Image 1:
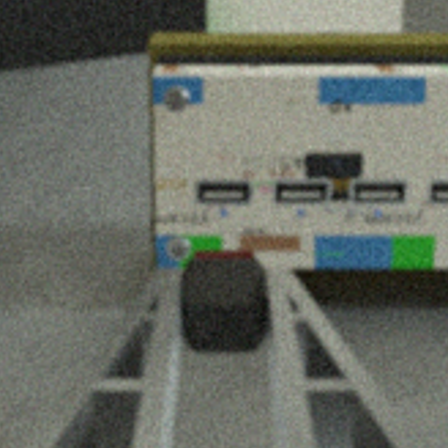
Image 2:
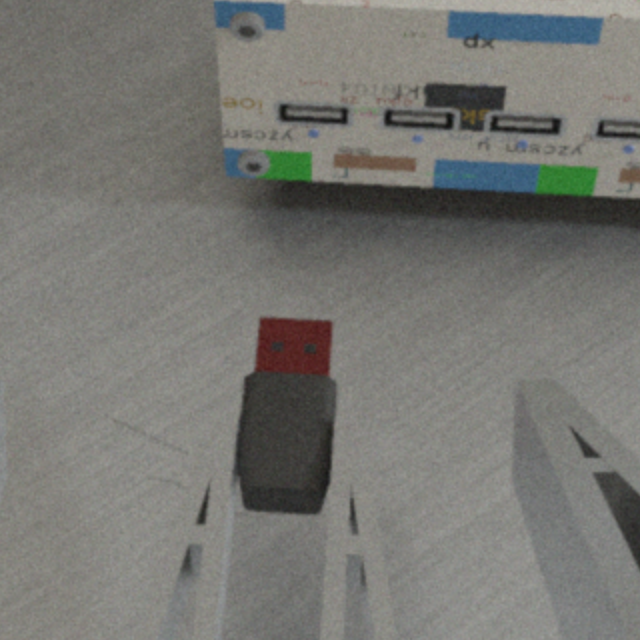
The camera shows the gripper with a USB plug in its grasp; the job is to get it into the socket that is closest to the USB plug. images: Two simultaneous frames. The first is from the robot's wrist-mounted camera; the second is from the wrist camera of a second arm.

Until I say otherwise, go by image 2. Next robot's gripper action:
It's lined up and straight, so guide it straight in.
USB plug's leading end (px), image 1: (224, 260)
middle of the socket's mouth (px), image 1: (223, 192)
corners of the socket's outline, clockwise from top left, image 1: (198, 182), (249, 182), (249, 202), (198, 201)
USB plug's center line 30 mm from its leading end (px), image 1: (224, 325)
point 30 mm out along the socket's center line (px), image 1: (223, 234)
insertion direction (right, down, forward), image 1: [0.00, -0.27, 0.96]
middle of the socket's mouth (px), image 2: (313, 114)
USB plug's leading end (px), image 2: (296, 325)
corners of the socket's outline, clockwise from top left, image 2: (278, 103), (348, 107), (348, 124), (279, 121)
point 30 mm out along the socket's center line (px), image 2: (301, 250)
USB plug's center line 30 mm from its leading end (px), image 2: (282, 490)
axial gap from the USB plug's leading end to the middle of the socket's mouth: 44.8 mm
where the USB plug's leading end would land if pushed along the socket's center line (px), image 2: (314, 114)
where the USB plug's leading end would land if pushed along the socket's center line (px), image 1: (224, 192)
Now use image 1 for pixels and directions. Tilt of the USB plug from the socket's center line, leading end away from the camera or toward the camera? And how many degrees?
0°
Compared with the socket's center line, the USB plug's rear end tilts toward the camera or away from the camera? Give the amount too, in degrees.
0°
